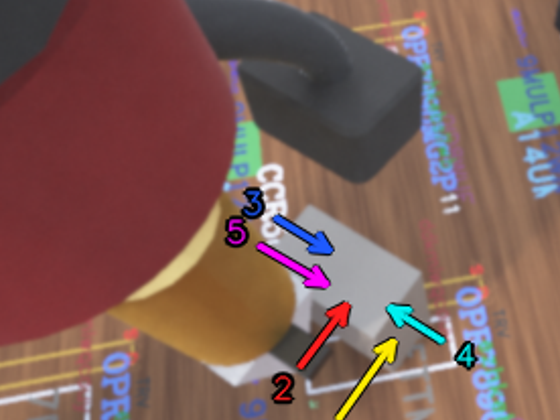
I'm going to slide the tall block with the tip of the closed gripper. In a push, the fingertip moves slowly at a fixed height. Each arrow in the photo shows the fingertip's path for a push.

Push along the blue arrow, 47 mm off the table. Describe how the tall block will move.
It slides, and turns clockwise by about 10° (seen from above).
